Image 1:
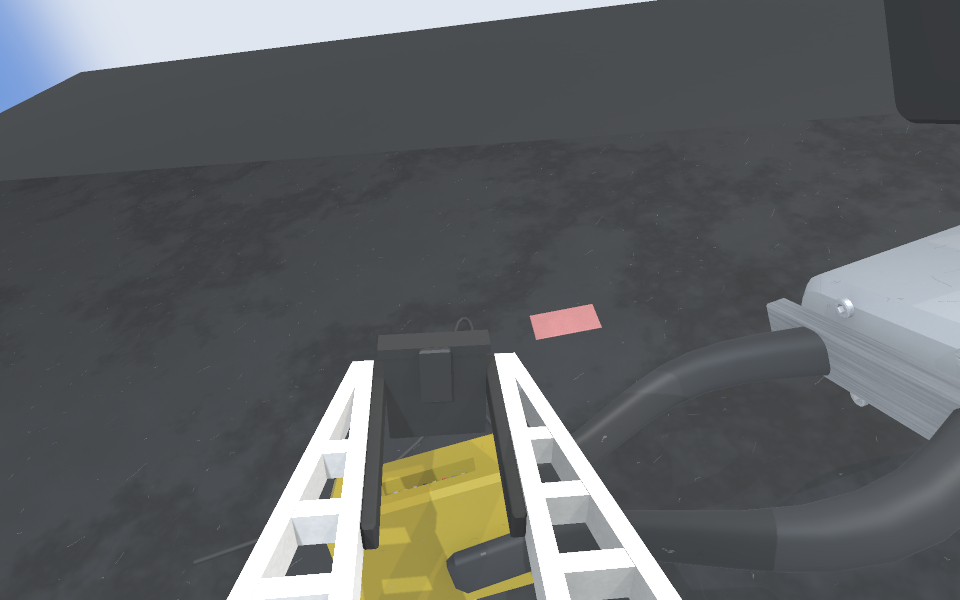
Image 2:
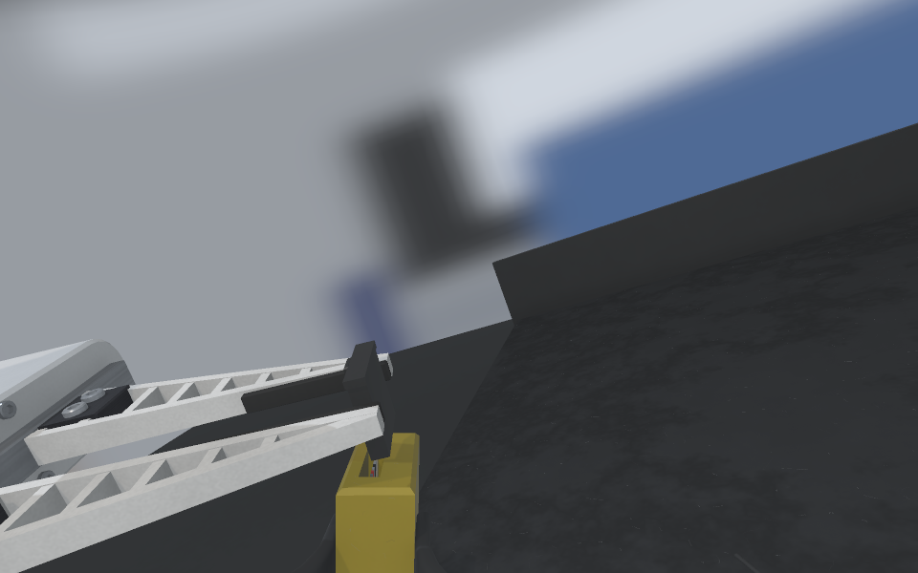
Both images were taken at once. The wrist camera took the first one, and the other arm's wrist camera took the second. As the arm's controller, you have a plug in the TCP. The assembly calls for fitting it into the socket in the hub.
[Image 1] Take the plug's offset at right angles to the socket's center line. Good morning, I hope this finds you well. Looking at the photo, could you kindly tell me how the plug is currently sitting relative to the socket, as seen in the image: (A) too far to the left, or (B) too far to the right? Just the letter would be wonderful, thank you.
B
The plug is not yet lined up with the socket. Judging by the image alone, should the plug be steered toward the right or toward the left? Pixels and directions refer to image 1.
Toward the left
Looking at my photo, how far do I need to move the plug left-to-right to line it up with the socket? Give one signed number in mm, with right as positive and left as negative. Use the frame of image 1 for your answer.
-4.8 mm
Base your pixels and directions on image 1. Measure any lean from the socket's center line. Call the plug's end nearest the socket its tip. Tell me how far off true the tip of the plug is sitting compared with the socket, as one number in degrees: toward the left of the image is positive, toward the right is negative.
10.7°
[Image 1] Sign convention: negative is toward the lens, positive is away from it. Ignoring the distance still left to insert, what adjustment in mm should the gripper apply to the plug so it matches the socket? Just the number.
-2.5
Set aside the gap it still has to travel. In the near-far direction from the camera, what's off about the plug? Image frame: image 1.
It's too far from the camera.
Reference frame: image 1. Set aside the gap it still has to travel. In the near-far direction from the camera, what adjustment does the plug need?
Move it nearer the camera.
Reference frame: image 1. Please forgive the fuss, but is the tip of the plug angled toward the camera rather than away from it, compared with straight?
No
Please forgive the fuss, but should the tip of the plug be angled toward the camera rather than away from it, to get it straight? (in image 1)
Yes
